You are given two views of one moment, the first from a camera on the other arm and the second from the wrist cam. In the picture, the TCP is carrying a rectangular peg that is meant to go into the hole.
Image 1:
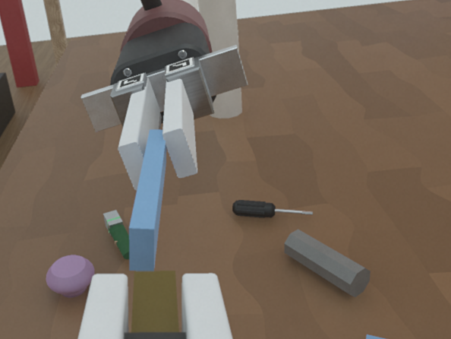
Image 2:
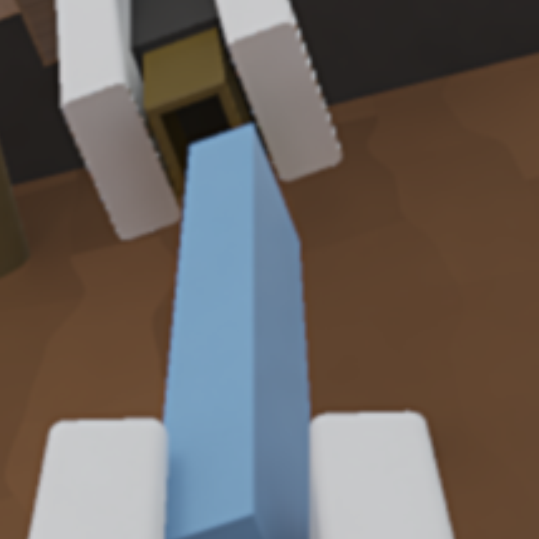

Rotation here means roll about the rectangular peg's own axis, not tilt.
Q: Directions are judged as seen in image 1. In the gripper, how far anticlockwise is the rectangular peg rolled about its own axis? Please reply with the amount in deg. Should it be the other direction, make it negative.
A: -19.6
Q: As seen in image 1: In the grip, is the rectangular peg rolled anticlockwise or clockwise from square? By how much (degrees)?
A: clockwise, 19.6 degrees
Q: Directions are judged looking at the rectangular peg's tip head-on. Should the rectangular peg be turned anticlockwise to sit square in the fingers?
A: yes
